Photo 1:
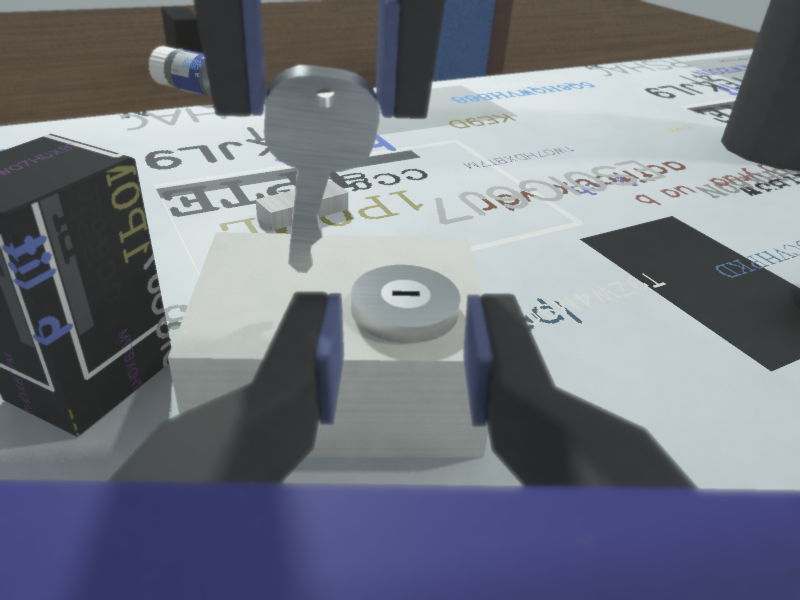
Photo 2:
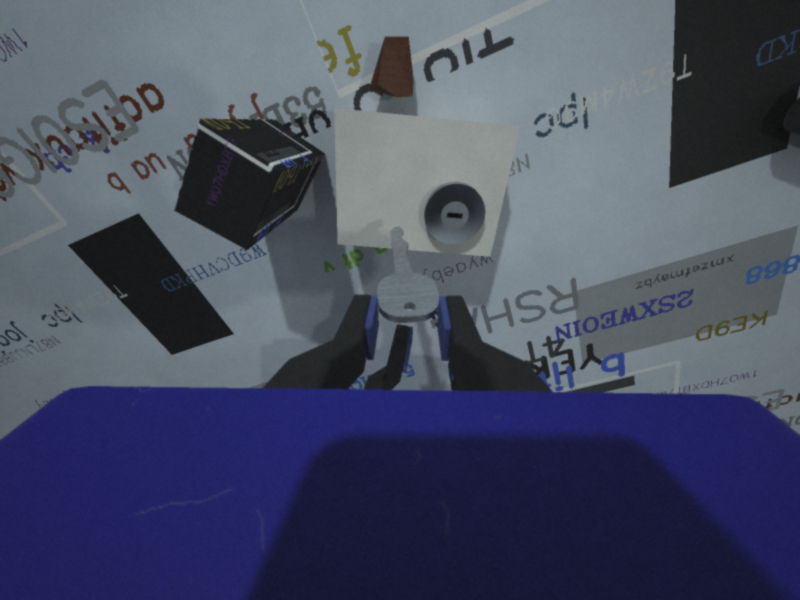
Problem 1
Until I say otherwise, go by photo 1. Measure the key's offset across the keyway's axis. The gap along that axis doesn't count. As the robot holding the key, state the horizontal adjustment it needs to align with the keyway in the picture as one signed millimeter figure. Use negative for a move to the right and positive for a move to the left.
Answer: -26.8 mm
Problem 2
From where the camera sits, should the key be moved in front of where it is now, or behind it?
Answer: behind
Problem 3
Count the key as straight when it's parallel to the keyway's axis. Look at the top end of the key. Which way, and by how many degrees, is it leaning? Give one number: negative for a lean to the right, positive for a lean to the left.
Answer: -7.8°
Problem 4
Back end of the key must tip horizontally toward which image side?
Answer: Left
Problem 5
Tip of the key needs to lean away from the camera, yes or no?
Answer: No
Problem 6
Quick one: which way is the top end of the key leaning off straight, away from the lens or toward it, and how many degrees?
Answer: Toward the lens, 15.7°
